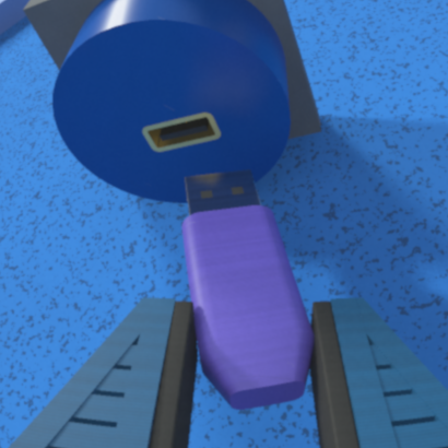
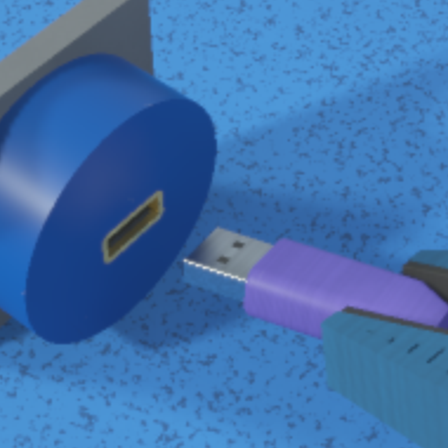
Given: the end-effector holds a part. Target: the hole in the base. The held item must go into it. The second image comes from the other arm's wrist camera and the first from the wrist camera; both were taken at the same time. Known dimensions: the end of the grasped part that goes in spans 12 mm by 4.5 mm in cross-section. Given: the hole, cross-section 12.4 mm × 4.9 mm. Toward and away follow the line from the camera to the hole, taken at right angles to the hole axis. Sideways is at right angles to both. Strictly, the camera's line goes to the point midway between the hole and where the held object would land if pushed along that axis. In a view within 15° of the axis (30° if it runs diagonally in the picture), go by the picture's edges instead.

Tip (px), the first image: x=218, y=182
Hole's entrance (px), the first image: x=181, y=132
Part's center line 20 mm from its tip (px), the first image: x=236, y=263
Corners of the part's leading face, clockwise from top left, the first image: x=184, y=176, x=250, y=168, x=251, y=187, x=186, y=195
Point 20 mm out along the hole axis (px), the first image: x=169, y=216
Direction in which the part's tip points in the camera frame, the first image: [-0.21, -0.50, 0.84]
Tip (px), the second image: x=199, y=254
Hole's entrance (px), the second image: x=133, y=226
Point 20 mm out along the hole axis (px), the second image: x=225, y=288
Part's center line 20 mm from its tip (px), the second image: x=308, y=289
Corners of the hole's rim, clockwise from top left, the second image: x=106, y=239, x=157, y=195, x=159, y=214, x=108, y=258
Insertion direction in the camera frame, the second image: [-0.77, -0.43, 0.47]
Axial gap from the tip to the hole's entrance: 9.2 mm
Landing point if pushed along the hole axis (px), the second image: x=159, y=227
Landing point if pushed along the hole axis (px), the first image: x=220, y=146

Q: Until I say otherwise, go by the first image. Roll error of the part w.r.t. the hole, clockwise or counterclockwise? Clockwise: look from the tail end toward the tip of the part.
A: Clockwise

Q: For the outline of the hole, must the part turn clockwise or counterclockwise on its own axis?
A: Counterclockwise

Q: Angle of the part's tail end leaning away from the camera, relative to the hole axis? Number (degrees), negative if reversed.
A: -10.7

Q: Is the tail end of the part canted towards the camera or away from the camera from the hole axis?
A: Towards

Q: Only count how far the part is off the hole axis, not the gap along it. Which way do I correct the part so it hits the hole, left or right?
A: left

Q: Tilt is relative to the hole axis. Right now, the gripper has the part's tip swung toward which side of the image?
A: Left

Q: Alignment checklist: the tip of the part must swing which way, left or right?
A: right

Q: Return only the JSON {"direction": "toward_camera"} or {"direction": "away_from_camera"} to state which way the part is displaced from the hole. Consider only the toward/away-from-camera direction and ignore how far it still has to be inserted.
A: {"direction": "away_from_camera"}

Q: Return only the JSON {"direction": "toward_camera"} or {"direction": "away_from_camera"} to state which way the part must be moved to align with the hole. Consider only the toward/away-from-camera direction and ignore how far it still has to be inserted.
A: {"direction": "toward_camera"}
